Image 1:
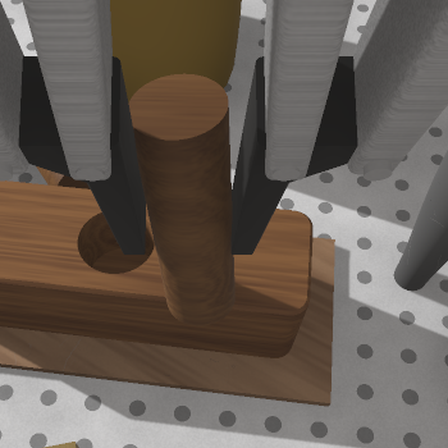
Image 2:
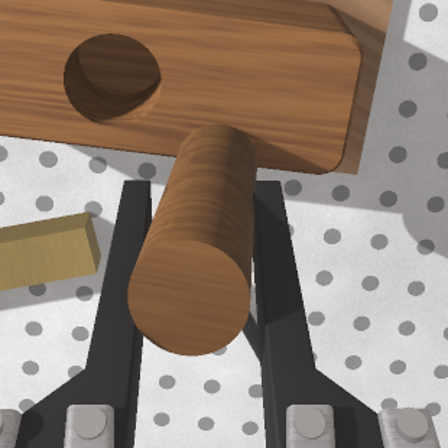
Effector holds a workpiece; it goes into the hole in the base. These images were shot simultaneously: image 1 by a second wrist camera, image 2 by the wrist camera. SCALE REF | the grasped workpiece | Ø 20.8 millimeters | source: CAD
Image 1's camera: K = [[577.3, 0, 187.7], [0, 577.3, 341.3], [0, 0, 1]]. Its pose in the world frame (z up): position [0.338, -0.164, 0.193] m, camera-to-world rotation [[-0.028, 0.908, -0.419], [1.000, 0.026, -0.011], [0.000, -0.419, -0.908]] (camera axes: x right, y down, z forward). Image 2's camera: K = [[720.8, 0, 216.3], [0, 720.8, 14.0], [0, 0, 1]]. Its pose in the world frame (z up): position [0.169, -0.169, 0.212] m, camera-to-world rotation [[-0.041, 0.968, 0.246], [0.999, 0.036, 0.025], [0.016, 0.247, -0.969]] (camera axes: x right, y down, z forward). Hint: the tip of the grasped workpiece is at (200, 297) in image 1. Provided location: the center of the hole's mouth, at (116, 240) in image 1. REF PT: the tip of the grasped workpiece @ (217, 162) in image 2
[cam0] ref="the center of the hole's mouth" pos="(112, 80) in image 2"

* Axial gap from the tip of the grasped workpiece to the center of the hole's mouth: 1.6 mm

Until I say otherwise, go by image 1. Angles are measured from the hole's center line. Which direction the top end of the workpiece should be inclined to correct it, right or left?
It should be inclined to the right.

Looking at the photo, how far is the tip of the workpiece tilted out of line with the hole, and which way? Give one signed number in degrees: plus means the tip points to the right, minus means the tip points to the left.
5°
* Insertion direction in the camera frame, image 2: [-0.02, -0.25, 0.97]
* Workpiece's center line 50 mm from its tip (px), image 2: (198, 250)
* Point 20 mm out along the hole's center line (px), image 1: (108, 200)
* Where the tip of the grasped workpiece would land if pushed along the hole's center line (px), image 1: (200, 299)
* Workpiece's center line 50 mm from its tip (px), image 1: (185, 171)
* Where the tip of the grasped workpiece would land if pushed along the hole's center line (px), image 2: (217, 159)

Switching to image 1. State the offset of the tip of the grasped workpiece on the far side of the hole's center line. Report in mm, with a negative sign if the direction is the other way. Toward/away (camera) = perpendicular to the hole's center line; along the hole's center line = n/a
-24.3

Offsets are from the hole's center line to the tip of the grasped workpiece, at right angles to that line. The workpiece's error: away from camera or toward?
Toward the camera.

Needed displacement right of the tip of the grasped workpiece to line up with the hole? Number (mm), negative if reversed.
-24.7
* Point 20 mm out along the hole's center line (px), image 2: (101, 110)

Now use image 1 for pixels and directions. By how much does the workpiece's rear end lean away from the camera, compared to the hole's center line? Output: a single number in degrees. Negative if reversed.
7

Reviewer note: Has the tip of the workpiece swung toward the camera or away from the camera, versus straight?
The tip has swung 7° toward the camera.

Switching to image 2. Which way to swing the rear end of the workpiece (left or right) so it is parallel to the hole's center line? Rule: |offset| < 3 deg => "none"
Right

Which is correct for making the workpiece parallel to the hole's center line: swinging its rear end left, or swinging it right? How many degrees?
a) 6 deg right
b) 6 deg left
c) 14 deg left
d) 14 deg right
a
